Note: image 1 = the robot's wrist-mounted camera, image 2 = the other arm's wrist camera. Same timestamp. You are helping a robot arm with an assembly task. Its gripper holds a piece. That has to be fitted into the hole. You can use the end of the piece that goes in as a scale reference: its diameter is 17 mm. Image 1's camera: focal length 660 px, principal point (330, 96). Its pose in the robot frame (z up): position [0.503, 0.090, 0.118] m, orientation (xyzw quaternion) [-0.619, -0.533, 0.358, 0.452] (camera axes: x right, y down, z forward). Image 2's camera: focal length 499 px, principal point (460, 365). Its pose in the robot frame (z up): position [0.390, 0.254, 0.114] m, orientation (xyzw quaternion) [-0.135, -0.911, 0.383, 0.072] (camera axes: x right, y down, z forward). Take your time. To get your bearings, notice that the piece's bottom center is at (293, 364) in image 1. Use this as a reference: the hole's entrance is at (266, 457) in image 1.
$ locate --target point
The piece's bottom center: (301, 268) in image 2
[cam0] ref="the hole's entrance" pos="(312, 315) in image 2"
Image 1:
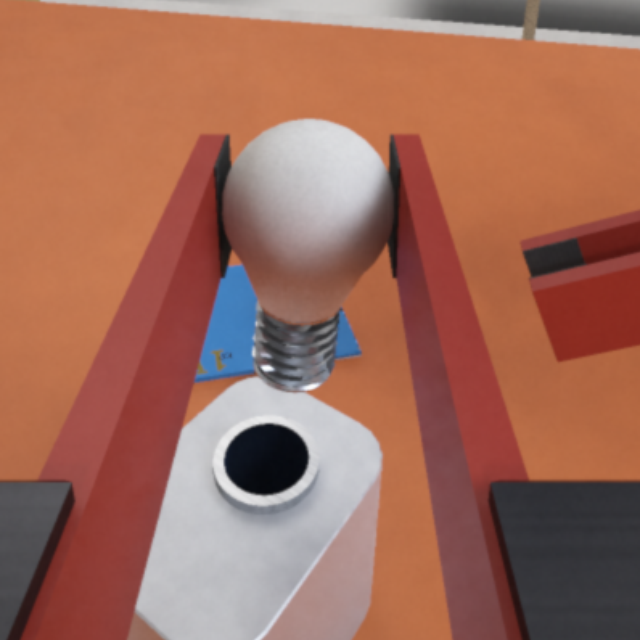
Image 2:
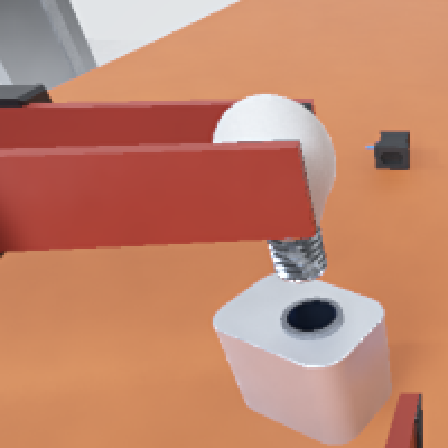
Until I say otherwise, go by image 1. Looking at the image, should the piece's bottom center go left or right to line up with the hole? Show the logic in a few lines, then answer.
Bottom at (293, 364), hole at (266, 457)
Gap along the axis ≈ 23.7 mm
Pushed straight in, it lands at (291, 452)
Its miss has a component of 24.3 px right
Scale that way ≈ 4.67 px/mm
Offset = 24.3 / 4.67 = 5.2 mm
Answer: left
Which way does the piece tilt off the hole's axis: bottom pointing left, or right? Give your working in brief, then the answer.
Bottom at (293, 364)
50 mm back along its center line: (315, 138)
If it were straight, that would be at (298, 138)
The difference has a component of 17.1 px right
At about 5.6 px/mm, that's 17.1 / 5.6 = 3.1 mm
Its upper end leans asin(3.1 / 50) = 4° that way, so its bottom points left
Answer: left
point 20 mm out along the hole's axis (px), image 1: (267, 382)
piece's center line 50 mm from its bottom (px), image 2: (265, 108)
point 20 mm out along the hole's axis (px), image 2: (301, 269)
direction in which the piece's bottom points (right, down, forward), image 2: [-0.05, 0.67, 0.74]
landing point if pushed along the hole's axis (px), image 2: (314, 324)
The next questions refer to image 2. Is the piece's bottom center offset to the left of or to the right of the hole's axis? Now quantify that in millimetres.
right, 0.2 mm
